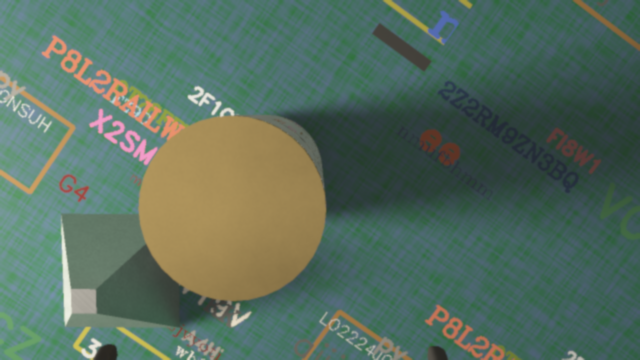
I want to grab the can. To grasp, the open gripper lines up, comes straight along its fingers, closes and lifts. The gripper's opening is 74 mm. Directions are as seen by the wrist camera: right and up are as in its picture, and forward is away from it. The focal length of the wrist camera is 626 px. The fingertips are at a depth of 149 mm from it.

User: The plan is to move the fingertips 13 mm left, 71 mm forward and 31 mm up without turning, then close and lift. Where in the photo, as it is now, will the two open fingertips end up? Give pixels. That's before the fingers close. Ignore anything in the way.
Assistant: [146, 208] and [357, 209]

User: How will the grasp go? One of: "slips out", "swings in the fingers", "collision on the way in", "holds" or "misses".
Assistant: holds

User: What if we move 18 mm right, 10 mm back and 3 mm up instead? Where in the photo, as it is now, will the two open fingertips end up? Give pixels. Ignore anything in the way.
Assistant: [181, 348] and [514, 350]

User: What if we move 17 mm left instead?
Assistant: [43, 351] and [354, 352]
